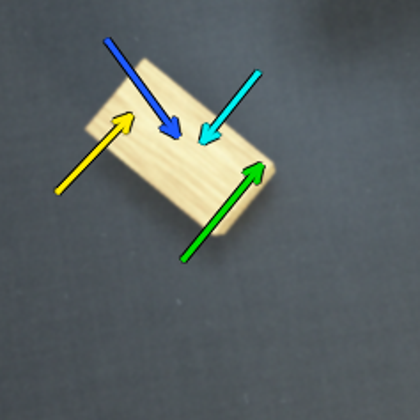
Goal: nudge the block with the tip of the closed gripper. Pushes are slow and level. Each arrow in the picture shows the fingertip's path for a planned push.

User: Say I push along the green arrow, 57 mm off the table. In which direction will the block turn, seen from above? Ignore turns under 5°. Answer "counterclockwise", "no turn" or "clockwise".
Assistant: counterclockwise
